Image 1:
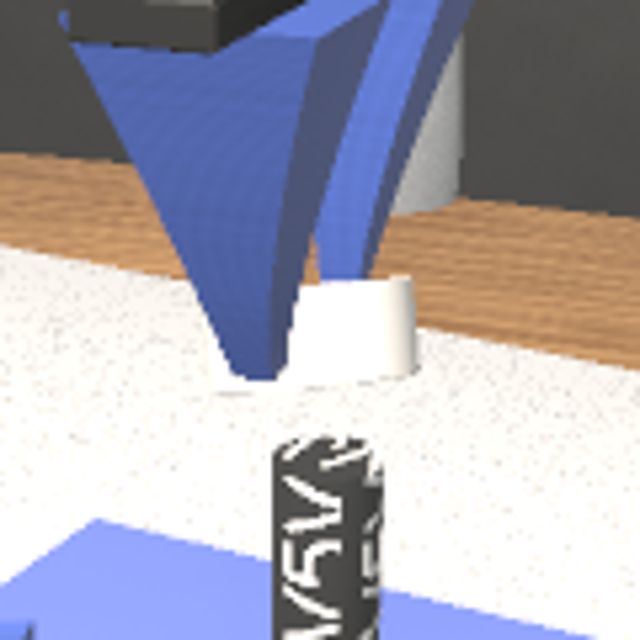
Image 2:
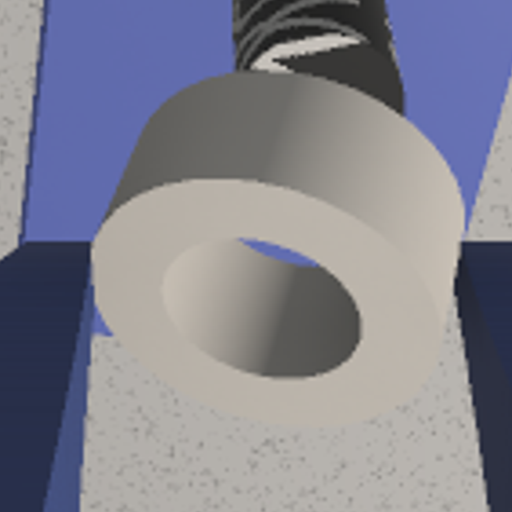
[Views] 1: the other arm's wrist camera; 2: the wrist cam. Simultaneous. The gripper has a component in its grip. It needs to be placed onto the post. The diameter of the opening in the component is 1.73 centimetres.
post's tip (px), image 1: [328, 457]
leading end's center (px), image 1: [314, 381]
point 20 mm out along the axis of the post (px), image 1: [330, 328]
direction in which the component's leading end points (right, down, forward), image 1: [0.08, 0.99, 0.11]
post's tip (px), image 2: [320, 109]
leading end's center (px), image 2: [296, 199]
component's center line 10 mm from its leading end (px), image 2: [270, 280]
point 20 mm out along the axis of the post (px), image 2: [334, 232]
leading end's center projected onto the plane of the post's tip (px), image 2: [291, 137]
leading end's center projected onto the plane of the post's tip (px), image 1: [313, 447]

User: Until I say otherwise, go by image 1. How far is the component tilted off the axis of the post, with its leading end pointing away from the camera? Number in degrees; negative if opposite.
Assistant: -18

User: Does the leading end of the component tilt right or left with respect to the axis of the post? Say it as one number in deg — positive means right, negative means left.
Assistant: 6

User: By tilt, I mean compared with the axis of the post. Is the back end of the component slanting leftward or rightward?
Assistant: It slants leftward.

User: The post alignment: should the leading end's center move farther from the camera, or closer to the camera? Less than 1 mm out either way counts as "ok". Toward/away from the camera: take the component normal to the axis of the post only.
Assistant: closer
